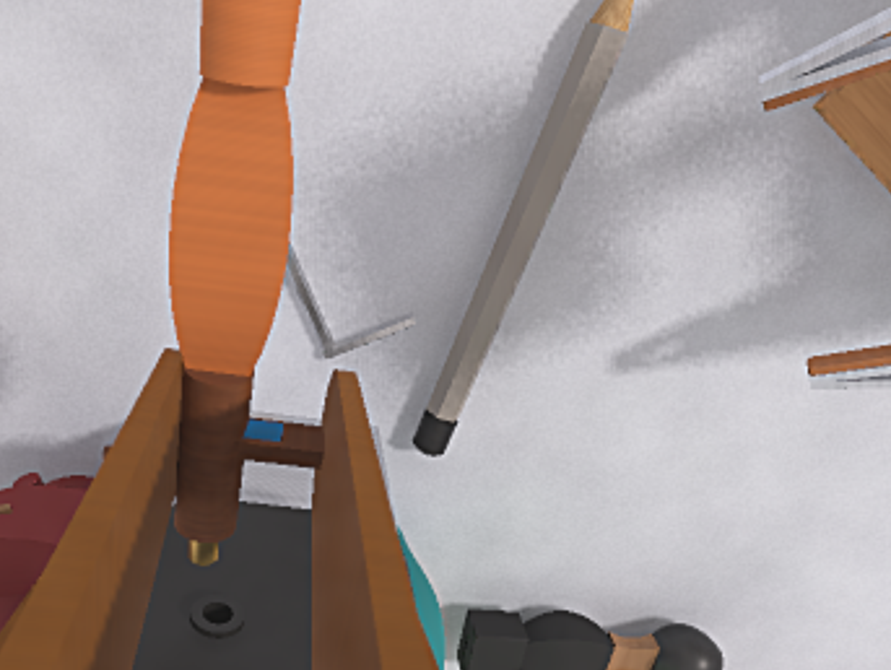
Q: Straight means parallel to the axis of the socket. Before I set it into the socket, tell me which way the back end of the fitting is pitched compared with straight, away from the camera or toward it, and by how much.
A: Toward the camera by 3.3°

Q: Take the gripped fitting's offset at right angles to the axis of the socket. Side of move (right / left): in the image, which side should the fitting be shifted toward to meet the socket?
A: Right

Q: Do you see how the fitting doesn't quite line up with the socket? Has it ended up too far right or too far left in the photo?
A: It's ended up too far left.

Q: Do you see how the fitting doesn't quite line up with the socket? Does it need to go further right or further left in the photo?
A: It needs to go further right.

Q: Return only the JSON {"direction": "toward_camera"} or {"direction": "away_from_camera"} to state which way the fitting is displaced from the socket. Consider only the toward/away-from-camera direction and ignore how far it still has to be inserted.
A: {"direction": "toward_camera"}

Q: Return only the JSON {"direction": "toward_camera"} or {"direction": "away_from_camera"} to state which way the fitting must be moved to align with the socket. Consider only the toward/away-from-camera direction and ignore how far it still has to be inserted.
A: {"direction": "away_from_camera"}
